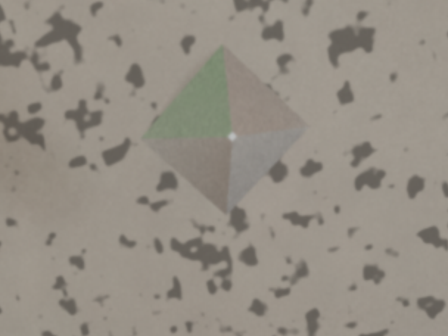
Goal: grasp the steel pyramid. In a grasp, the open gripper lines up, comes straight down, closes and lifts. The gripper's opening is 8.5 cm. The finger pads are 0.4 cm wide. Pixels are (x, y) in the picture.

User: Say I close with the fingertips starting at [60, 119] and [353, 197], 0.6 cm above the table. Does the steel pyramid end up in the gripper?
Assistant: No
